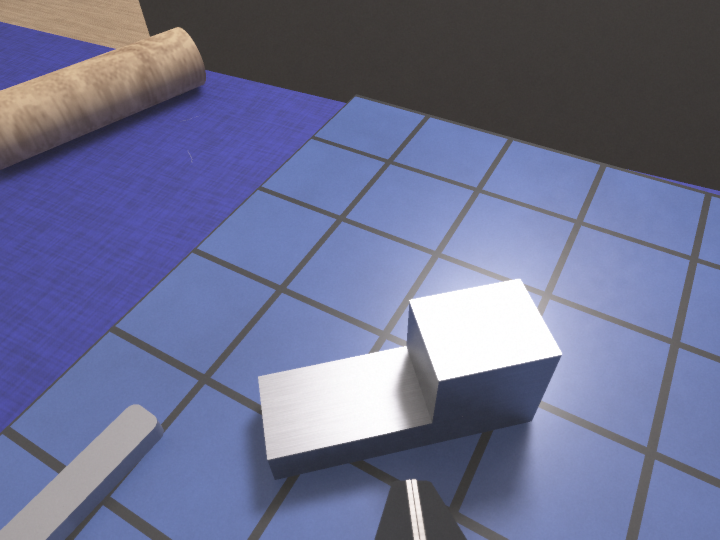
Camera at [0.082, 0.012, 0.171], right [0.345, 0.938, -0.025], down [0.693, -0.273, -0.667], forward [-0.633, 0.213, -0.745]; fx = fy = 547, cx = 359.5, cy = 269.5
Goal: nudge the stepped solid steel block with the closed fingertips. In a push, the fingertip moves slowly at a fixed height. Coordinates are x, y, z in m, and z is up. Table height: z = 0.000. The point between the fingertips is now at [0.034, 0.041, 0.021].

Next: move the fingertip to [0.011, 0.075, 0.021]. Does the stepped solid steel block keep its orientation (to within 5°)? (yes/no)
no

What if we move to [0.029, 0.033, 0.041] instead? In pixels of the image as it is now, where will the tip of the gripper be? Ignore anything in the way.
[377, 449]

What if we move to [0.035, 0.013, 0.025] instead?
[310, 526]

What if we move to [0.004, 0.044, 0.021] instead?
[382, 391]

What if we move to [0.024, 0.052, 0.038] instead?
[437, 411]

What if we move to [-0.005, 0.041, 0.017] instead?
[361, 376]

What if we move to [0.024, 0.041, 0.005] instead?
[397, 474]
